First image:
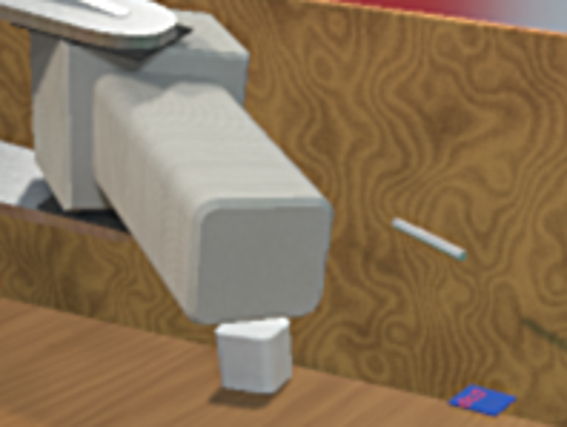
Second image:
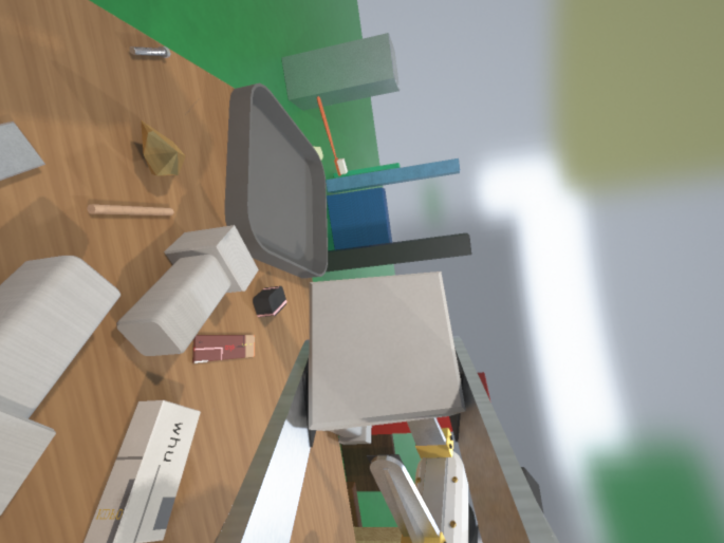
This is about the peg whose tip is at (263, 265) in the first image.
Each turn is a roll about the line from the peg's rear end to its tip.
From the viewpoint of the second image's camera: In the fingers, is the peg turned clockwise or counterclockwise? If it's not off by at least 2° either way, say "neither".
Counterclockwise
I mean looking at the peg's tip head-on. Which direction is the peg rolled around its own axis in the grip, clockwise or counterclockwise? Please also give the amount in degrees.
Clockwise, 4°
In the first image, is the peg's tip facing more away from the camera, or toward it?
Toward
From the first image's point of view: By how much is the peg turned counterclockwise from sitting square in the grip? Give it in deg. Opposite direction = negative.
-4
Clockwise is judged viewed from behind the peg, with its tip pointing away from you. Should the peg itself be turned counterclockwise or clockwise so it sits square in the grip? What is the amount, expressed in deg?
Clockwise, 4°
